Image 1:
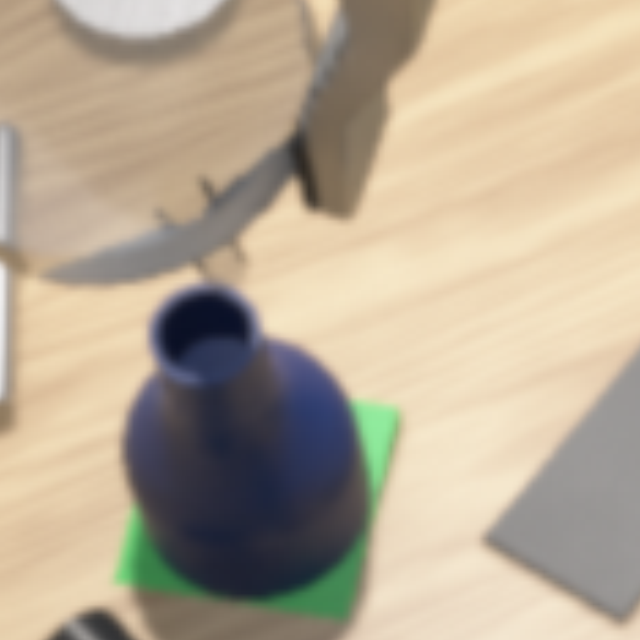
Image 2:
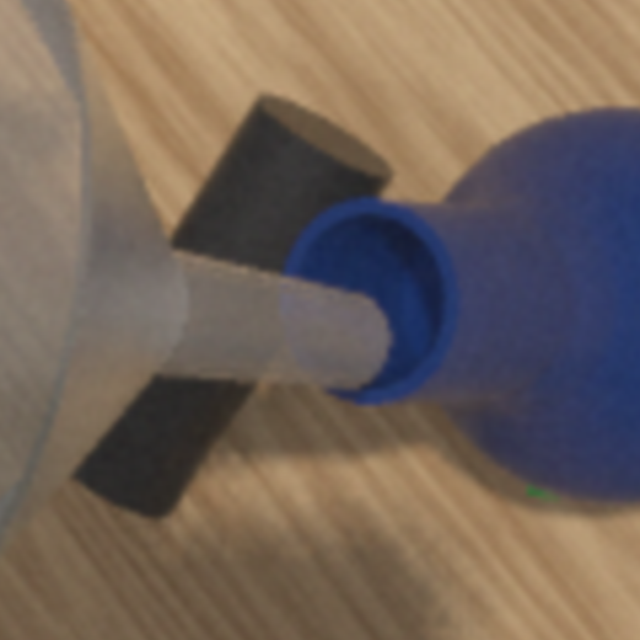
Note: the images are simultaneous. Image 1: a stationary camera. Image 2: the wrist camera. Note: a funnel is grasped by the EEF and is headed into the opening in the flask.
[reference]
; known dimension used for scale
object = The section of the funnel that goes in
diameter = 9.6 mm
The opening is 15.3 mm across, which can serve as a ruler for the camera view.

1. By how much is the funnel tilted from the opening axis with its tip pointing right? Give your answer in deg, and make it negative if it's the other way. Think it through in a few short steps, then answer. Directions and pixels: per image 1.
Tip at (224, 266)
50 mm back along its center line: (136, 125)
If it were straight, that would be at (176, 106)
The difference has a component of 43.5 px left
At about 7.01 px/mm, that's 43.5 / 7.01 = 6.2 mm
Its tail end leans asin(6.2 / 50) = 7° that way, so its tip points right
Answer: 7

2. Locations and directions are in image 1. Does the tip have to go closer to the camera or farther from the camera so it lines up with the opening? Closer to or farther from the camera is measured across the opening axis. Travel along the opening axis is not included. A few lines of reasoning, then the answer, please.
Image 1: tip at (224, 266), opening at (204, 332)
Image 2: tip at (350, 340), opening at (366, 301)
Let g be the gap along the axis, d the offset away from image 1's camera, and s the offset to the right in image 1
s ≈ 6.0 mm
In image 1 it looks 8.8 mm out along the axis: 0.46 g + 0.89 d - 0.01 s = 8.8
In image 2 it looks 1.3 mm out along the axis: 0.55 g - 0.71 d - 0.44 s = 1.3
Solving: g = 12.0 mm, d = 3.8 mm
Answer: Closer

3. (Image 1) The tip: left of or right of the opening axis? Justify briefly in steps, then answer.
Tip at (224, 266), opening at (204, 332)
Gap along the axis ≈ 12.0 mm
Pushed straight in, it lands at (235, 302)
Its miss has a component of 38.7 px right
Scale that way ≈ 6.41 px/mm
Offset = 38.7 / 6.41 = 6.0 mm
Answer: Right

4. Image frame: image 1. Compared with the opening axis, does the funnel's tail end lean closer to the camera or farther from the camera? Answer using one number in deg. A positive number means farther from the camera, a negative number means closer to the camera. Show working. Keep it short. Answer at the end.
If it were straight, the funnel would be seen about 28° from end-on
It's seen about 28° from end-on
Its tail end leans 28 - 28 = 0°
Answer: 0
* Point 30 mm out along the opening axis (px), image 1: (175, 243)
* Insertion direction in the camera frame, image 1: [-0.01, 0.36, 0.93]
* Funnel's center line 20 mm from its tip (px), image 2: (182, 315)
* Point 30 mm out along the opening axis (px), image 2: (148, 297)
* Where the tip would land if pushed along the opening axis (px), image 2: (430, 340)

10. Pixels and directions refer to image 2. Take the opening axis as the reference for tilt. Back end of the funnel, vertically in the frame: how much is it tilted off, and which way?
6°, up

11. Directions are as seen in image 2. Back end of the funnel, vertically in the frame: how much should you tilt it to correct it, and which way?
6°, down
